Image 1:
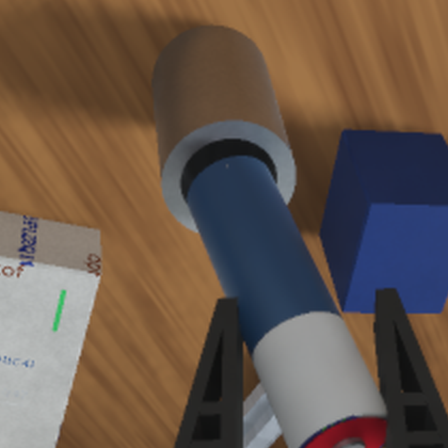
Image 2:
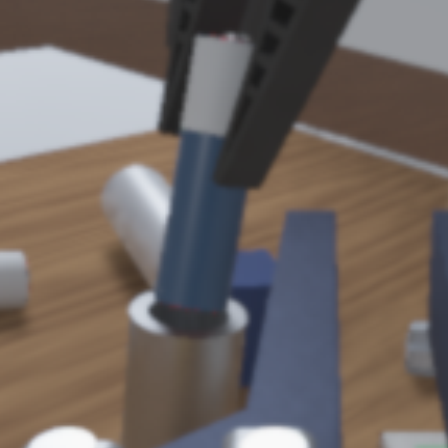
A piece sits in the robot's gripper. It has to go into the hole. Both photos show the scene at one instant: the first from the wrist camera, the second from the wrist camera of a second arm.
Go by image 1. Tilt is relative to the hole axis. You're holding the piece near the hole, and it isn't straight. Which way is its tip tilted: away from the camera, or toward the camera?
toward
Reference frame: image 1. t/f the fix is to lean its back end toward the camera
true
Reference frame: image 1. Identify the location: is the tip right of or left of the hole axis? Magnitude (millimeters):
0 mm
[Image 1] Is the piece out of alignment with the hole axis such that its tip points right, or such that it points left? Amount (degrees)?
Left, 10°
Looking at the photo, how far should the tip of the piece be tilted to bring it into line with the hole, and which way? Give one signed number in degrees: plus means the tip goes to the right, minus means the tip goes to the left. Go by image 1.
10°
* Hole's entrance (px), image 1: (229, 182)
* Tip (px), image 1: (228, 189)
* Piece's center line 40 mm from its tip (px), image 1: (318, 386)
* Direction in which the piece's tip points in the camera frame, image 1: [-0.31, -0.80, 0.51]
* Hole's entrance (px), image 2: (188, 312)
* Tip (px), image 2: (190, 304)
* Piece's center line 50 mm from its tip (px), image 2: (235, 42)
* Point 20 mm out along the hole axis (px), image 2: (197, 215)
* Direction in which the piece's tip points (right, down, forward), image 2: [-0.18, 0.98, 0.11]
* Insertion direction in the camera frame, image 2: [-0.13, 0.92, 0.38]
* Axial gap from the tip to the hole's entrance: 2 mm
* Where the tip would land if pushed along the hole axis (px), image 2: (189, 313)
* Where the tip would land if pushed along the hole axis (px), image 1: (227, 182)
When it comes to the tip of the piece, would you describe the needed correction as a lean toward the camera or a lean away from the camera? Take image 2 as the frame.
Away
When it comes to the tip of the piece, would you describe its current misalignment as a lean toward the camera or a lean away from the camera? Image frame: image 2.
Toward
